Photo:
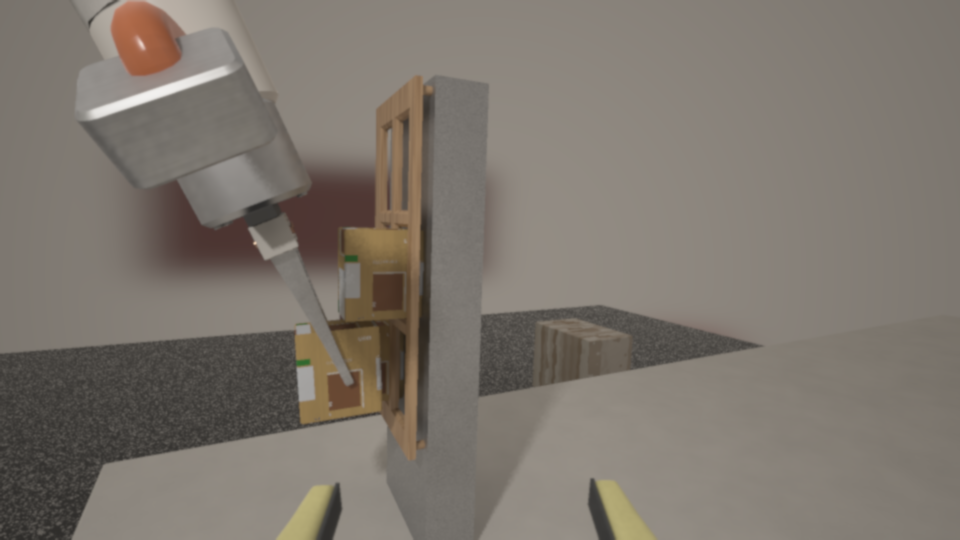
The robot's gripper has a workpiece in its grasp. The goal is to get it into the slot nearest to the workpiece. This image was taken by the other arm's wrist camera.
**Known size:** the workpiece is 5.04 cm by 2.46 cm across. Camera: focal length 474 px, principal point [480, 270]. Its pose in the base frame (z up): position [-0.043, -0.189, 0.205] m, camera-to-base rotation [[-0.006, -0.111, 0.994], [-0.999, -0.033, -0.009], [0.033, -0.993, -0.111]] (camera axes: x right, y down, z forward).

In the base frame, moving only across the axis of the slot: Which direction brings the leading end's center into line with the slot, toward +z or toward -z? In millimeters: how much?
-z, 8.9 mm

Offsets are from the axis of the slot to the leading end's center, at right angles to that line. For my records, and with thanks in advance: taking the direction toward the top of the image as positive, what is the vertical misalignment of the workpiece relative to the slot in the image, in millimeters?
+8.9 mm

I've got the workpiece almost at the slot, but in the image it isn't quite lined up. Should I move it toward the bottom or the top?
bottom

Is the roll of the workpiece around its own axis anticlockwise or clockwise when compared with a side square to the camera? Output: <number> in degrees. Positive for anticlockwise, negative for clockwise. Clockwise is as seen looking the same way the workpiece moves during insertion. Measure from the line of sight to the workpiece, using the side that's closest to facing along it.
-19

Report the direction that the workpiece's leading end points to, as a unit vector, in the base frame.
[0.36, -0.93, 0.05]

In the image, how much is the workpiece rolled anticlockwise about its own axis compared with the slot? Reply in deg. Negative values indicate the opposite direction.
-1

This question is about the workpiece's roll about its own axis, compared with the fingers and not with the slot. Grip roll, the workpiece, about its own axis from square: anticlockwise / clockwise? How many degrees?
0°

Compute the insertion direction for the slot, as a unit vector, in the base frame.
[0.42, -0.91, 0.00]

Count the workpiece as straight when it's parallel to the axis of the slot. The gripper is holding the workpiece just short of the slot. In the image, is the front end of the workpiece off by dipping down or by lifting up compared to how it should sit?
up

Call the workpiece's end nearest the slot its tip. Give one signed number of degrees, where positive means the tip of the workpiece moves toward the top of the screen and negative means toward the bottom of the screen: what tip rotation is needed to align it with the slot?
-2

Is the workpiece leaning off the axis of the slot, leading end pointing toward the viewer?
yes

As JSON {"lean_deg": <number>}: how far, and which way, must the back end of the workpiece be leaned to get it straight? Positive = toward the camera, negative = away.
{"lean_deg": 4}

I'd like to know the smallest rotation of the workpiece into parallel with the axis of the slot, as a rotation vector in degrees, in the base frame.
[3, 1, 3]

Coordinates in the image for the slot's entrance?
[398, 375]

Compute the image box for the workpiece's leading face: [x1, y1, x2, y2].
[372, 317, 382, 408]

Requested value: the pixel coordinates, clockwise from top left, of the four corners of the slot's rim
[392, 327], [405, 337], [403, 426], [391, 408]

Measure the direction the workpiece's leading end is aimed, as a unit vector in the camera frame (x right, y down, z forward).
[0.93, -0.06, 0.36]

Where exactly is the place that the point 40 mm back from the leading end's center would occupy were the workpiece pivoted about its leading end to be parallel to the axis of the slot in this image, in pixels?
[306, 369]

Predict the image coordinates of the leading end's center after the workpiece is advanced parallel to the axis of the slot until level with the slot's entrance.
[397, 360]
